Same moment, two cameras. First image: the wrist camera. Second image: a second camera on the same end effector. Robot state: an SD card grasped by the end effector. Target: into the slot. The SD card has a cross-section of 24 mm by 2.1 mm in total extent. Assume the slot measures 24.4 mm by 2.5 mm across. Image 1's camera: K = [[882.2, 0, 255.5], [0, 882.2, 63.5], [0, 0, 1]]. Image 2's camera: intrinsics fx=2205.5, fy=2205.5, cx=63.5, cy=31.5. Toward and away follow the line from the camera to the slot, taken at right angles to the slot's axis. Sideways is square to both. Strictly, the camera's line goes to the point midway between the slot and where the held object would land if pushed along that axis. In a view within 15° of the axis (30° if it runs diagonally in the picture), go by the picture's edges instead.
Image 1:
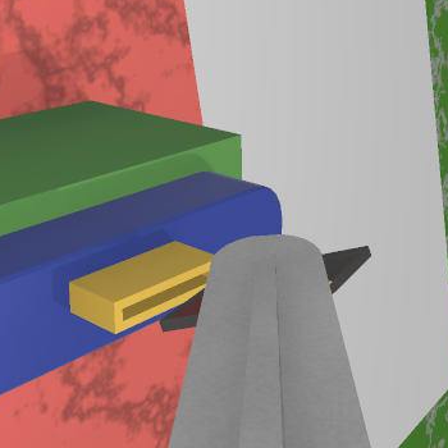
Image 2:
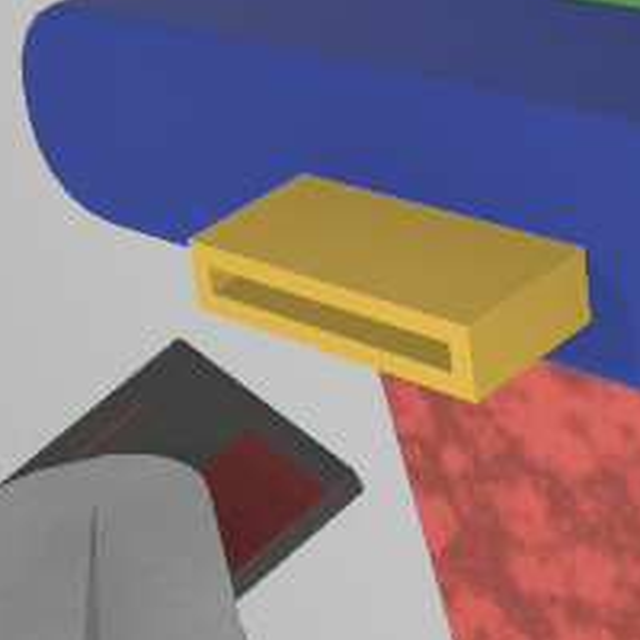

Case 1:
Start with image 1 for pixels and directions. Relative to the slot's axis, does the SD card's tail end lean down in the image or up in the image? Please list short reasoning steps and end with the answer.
Leading end at x=195, y=300
30 mm back along its center line: x=336, y=275
If it were straight, that would be at x=321, y=353
The difference has a component of 78.1 px up in the image
At about 6.11 px/mm, that's 78.1 / 6.11 = 12.8 mm
Its tail end leans asin(12.8 / 30) = 25° that way, so its leading end points down in the image
Answer: Up
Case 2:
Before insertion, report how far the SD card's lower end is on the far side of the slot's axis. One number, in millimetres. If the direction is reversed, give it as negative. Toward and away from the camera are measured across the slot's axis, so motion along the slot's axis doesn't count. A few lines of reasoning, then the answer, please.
Image 1: leading end at x=195, y=300, slot at x=170, y=293
Image 2: leading end at x=267, y=407, slot at x=324, y=316
Let g be the gap along the axis, d the offset away from image 1's camera, and s the offset downward in image 1
s ≈ -0.5 mm
In image 1 it looks 4.7 mm out along the axis: 0.74 g + 0.68 d = 4.7
In image 2 it looks 3.3 mm across the axis (down is positive): -0.95 d - 0.32 s = 3.3
Solving: g = 9.4 mm, d = -3.3 mm
Answer: -3.3
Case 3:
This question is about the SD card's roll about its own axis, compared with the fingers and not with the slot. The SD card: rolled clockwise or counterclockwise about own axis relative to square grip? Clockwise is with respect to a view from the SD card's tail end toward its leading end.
Clockwise
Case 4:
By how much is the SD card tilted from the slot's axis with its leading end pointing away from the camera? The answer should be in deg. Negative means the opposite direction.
-1
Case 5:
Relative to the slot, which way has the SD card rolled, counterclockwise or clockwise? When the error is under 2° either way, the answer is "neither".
neither
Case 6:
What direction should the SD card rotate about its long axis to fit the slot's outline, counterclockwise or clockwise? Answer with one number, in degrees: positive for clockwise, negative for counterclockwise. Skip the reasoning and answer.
1
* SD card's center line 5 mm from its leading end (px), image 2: x=215, y=451
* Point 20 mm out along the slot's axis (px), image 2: x=135, y=437
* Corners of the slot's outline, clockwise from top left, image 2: x=207, y=265, x=449, y=343, x=452, y=373, x=212, y=293
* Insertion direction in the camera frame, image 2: [0.73, -0.35, 0.58]
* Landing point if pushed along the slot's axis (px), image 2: x=352, y=351
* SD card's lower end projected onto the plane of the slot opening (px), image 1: x=161, y=286
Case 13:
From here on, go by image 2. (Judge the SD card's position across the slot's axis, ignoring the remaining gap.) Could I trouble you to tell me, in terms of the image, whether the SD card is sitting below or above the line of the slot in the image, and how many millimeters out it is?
Below, 3.3 mm
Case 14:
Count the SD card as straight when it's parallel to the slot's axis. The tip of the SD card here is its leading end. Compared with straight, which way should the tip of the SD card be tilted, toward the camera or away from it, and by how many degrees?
Away from the camera, 24°
